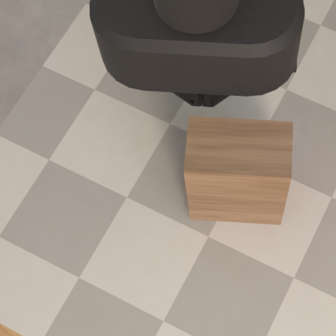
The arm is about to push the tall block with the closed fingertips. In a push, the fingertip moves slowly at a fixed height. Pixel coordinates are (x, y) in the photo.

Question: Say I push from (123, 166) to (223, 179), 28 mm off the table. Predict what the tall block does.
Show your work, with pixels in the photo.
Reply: In the photo, it goes mostly right.
The center of mass is at (237, 174). Projected to the push's height, it's at (237, 181).
The push's line passes through the center of mass.
Pushing right, through the center of mass, slides it with almost no turn.
Answer: It slides along with almost no turn.
